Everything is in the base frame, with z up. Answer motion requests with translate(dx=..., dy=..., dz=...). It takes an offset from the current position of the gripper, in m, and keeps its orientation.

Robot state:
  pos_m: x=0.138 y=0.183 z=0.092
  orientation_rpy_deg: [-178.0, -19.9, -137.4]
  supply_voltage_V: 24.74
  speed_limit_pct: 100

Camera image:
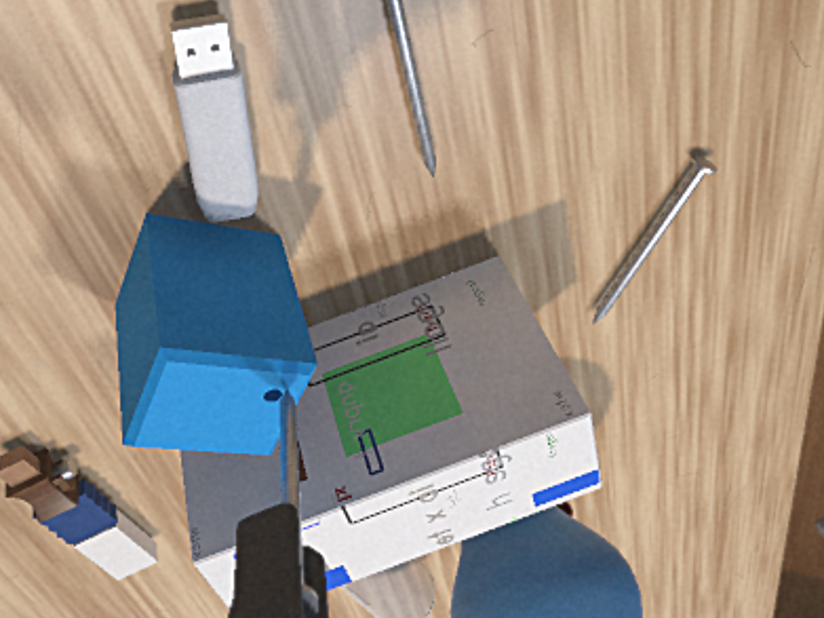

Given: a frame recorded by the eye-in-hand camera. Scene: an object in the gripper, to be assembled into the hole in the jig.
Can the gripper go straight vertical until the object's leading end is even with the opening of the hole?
translate(dx=0.000, dy=0.000, dz=0.000)
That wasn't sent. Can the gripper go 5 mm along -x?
translate(dx=-0.005, dy=0.000, dz=0.000)
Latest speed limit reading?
100%
